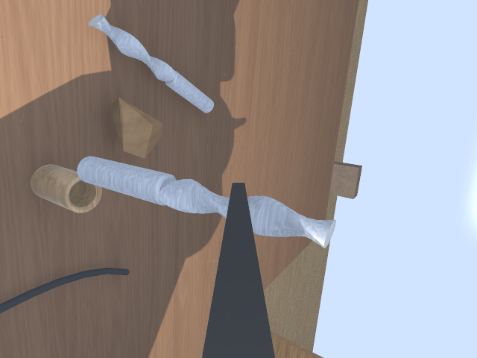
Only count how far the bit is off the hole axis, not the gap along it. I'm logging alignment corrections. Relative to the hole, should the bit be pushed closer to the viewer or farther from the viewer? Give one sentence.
It should be pushed farther from the viewer.

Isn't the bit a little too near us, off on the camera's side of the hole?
Yes

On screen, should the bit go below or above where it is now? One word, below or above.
below

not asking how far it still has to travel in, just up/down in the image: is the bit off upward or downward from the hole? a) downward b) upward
b
